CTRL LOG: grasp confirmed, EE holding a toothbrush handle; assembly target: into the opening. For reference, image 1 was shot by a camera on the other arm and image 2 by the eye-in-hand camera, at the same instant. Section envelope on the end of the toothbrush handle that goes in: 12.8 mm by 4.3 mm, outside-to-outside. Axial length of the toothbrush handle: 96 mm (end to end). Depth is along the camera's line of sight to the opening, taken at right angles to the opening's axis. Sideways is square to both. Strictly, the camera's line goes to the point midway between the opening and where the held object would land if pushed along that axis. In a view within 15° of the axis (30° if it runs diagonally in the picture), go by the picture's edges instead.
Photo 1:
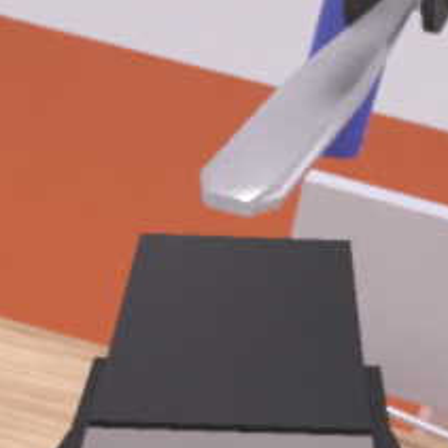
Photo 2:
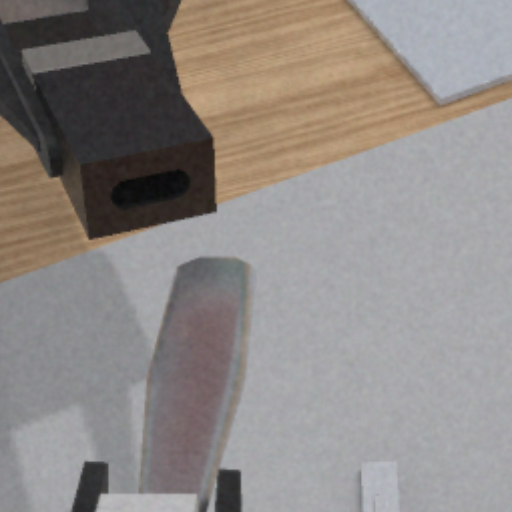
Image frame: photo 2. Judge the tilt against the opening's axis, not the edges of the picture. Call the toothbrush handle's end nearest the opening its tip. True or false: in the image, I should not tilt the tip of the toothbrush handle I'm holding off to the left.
False

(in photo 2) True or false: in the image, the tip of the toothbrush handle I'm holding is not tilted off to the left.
True

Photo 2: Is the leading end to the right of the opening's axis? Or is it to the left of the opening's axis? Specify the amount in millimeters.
right, 2.9 mm

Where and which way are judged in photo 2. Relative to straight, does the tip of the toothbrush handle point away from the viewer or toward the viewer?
away

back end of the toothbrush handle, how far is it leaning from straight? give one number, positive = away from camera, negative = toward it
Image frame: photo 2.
-20°

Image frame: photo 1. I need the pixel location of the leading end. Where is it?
(227, 204)

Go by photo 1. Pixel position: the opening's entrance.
(244, 295)

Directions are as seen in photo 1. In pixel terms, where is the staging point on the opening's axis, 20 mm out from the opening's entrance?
(249, 221)

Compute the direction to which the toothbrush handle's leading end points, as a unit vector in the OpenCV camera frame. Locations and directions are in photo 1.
[-0.40, 0.53, -0.75]

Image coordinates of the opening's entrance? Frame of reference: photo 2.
(150, 189)

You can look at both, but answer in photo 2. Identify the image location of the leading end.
(217, 264)

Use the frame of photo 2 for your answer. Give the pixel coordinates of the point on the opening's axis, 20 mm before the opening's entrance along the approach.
(187, 251)

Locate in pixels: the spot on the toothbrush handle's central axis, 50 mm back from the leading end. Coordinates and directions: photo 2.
(183, 448)

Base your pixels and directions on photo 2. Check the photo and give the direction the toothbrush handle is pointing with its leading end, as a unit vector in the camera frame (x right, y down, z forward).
[0.06, -0.48, 0.88]

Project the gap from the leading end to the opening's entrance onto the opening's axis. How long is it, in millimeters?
25.1 mm

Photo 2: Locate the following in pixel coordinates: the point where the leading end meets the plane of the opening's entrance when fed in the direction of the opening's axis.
(168, 185)

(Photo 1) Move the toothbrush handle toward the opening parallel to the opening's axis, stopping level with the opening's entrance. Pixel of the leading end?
(216, 294)

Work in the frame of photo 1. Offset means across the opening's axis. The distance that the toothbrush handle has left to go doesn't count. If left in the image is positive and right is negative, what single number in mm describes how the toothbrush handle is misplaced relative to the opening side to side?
+3.2 mm
